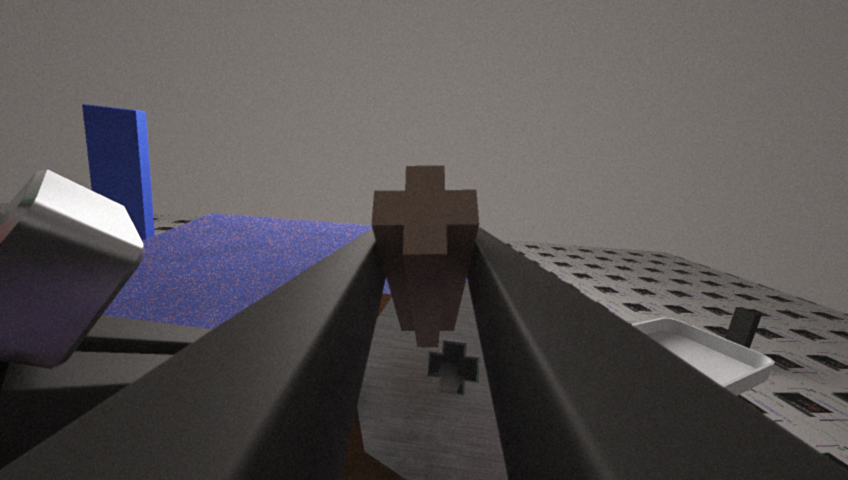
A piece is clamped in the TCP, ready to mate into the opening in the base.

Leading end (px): [427, 320]
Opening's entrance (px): [453, 366]
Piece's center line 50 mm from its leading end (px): [426, 279]
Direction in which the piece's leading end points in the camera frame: [0.03, 0.46, 0.89]
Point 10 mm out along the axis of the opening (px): [455, 360]
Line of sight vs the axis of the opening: 18°
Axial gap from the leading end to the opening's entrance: 39.1 mm
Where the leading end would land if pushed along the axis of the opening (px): [423, 349]

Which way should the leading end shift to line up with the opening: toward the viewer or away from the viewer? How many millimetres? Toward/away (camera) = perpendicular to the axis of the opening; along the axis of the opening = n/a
Toward, 4.5 mm

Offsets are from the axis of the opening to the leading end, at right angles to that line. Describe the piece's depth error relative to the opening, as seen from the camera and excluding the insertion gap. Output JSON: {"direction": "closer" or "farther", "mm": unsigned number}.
{"direction": "farther", "mm": 4.5}

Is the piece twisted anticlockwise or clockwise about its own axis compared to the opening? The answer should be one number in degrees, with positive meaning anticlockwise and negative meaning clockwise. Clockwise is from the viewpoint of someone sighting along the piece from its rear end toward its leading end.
+6

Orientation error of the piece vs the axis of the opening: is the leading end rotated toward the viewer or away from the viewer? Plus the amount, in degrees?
Away, 9°

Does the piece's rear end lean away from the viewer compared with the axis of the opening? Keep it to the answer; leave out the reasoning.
No

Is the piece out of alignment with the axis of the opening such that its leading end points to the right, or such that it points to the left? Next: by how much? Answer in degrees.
Right, 1°
